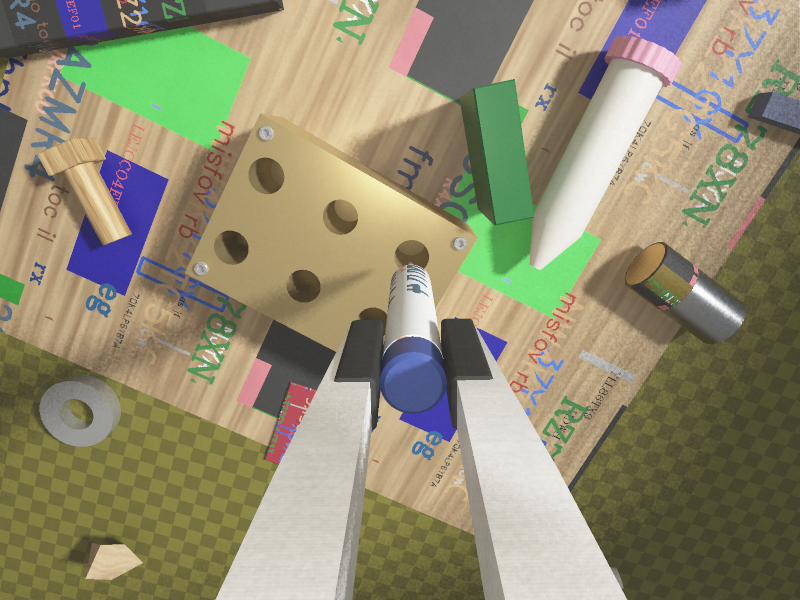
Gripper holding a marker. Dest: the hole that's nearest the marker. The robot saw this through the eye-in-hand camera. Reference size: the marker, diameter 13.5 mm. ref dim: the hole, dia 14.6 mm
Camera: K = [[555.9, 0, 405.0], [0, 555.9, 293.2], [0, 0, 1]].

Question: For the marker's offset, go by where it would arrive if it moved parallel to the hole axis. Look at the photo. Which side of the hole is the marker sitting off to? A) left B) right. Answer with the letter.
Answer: A

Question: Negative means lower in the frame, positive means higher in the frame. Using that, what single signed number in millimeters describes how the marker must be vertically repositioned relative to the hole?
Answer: -0.7 mm

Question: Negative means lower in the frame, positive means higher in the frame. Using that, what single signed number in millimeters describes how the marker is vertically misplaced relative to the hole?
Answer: +0.7 mm
